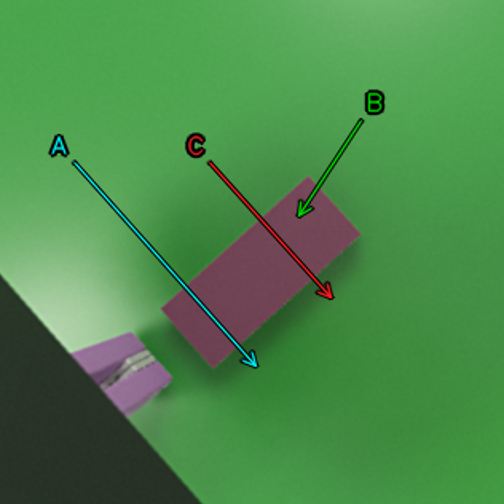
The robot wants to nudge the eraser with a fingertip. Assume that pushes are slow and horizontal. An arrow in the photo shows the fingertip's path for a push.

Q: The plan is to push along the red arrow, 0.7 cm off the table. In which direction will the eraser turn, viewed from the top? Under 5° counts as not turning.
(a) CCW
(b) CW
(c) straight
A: b
